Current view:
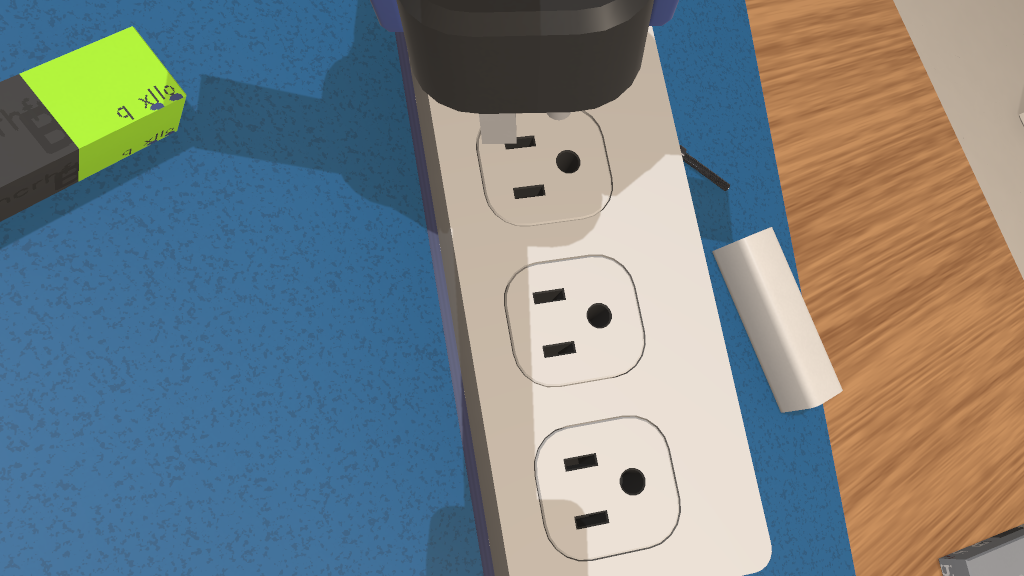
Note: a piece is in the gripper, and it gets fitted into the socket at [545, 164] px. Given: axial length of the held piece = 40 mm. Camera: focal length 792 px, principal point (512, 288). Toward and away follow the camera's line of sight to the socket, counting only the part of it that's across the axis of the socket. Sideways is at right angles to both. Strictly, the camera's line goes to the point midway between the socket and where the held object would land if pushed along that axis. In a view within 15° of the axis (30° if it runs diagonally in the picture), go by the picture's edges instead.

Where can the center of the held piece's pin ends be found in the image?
(527, 111)
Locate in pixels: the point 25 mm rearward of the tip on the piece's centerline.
(525, 18)
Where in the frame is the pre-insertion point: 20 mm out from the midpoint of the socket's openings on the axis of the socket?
(562, 131)
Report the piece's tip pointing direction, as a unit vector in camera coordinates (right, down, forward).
[0.03, 0.38, 0.93]
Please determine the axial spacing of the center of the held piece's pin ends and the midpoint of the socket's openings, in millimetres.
43 mm
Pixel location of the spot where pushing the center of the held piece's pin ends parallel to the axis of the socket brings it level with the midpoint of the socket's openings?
(496, 188)
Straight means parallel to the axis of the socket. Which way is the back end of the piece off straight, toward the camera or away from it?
Away from the camera, by 5.1°.
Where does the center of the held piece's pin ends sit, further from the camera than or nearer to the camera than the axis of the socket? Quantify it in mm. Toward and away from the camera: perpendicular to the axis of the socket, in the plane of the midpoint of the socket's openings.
Nearer, 11 mm
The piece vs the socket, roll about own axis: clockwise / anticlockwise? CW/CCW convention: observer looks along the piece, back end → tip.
Clockwise
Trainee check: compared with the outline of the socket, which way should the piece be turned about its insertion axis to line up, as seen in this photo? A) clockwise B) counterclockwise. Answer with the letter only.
B
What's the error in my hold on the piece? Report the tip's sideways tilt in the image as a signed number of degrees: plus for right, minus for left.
13.1°
